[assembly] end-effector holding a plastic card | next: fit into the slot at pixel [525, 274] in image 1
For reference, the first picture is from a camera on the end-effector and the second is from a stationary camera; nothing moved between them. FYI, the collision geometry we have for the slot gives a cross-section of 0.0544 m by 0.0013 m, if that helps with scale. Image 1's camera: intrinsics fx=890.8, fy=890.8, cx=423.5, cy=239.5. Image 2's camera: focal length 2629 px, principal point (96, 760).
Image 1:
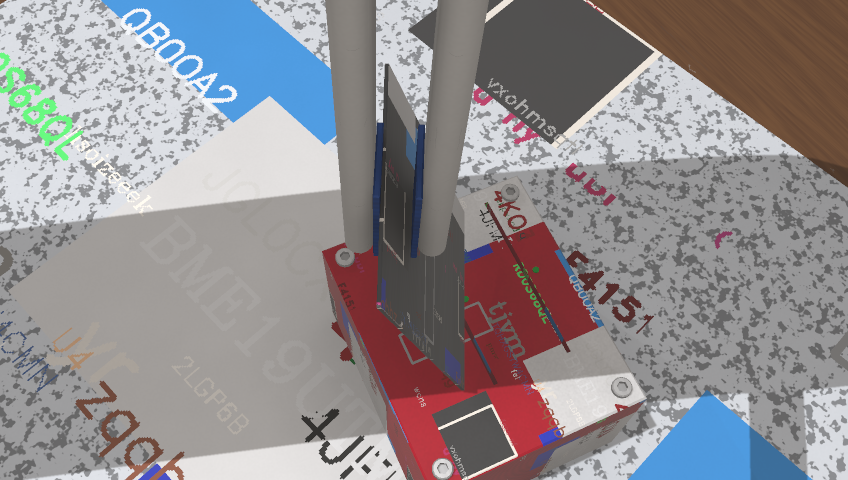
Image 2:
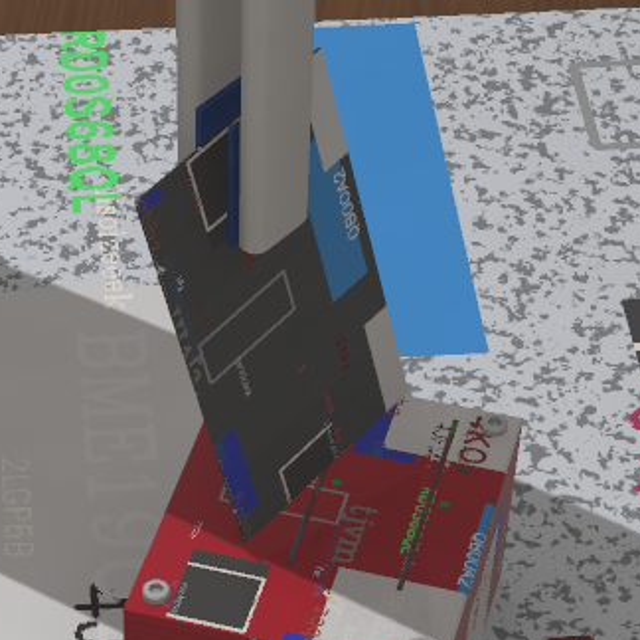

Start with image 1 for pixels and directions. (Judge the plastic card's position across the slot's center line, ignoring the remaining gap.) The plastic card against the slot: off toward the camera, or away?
toward the camera

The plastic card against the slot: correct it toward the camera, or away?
away

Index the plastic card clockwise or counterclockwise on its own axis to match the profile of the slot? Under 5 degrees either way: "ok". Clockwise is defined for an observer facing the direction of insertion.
Counterclockwise

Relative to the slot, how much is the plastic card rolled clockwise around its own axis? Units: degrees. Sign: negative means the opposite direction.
26

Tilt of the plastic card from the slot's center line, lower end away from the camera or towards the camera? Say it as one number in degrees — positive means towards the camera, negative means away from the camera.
-10

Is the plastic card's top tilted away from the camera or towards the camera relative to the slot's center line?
Towards

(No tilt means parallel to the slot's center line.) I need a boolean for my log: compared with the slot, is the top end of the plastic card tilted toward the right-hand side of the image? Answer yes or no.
no

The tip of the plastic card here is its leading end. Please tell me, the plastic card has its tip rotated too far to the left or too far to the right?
Too far to the right.
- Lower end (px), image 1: (463, 297)
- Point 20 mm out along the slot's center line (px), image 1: (534, 244)
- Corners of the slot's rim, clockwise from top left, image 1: (485, 206), (489, 204), (569, 348), (565, 349)
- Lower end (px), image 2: (327, 466)
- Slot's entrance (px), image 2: (428, 502)
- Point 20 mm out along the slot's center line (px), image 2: (436, 432)
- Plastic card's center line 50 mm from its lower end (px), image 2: (273, 275)
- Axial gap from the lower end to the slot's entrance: 5.9 mm
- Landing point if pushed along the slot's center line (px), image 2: (326, 486)
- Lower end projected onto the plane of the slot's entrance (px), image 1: (461, 305)
